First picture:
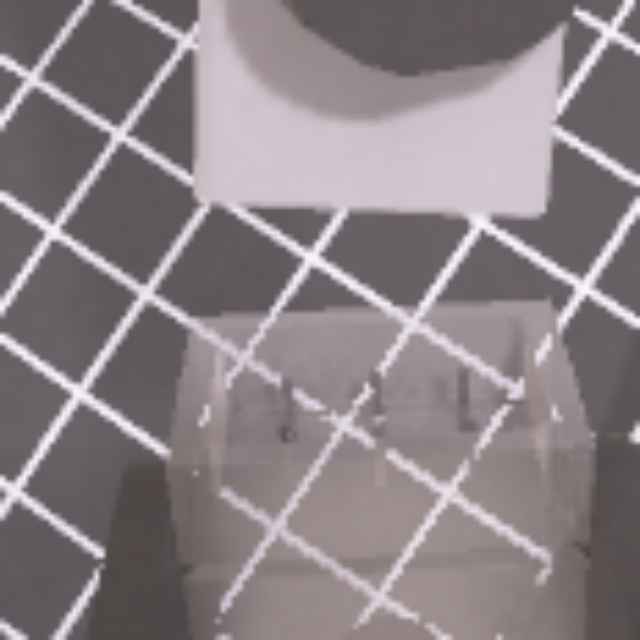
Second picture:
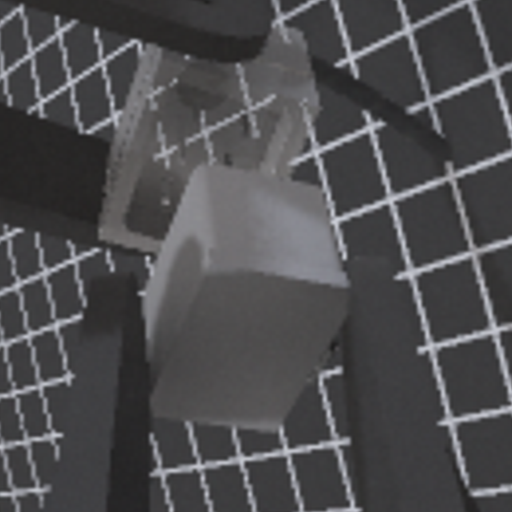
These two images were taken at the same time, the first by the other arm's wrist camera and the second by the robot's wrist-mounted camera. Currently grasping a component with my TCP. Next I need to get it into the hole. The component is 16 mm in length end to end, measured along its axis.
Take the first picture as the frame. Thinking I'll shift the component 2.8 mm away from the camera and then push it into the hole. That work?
No. That move goes the wrong way. Swing the component's rear end 6° left and 6° toward the camera, pivoting on its leading end. Move the component 2.8 mm toward the camera. Then push it straight in.
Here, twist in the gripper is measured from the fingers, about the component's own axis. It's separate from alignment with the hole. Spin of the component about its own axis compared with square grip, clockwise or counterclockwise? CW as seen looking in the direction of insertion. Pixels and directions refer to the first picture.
clockwise
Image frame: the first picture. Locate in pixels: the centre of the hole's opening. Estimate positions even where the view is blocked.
x=375, y=376
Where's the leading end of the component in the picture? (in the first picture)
x=367, y=178
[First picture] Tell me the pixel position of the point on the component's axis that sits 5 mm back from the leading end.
x=372, y=102
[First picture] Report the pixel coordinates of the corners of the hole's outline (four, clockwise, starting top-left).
x=220, y=330, x=524, y=315, x=553, y=428, x=204, y=446
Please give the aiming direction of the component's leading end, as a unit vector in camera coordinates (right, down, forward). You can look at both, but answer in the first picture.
[-0.07, 0.92, 0.39]
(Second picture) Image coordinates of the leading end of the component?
x=230, y=244
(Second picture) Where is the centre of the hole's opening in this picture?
x=205, y=175
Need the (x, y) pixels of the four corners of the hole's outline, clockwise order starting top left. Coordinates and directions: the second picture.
x=173, y=81, x=295, y=118, x=233, y=260, x=120, y=229
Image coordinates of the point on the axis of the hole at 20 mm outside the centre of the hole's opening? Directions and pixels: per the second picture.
x=207, y=276
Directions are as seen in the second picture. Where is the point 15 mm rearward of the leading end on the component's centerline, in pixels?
x=245, y=347
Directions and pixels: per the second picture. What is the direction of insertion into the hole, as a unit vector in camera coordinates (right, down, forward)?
[-0.07, -0.54, 0.84]
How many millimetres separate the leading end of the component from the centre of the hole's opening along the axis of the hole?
12.9 mm
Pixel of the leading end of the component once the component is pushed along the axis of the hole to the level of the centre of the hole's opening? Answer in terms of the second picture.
x=226, y=182
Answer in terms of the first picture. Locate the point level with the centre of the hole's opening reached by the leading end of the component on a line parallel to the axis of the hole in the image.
x=376, y=355
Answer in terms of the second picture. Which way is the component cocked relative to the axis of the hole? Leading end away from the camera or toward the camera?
toward
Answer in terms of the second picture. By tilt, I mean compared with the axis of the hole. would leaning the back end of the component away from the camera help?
no
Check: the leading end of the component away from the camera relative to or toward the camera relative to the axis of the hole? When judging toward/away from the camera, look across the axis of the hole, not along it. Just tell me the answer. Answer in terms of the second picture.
away
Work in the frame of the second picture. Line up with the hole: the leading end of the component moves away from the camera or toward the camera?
toward
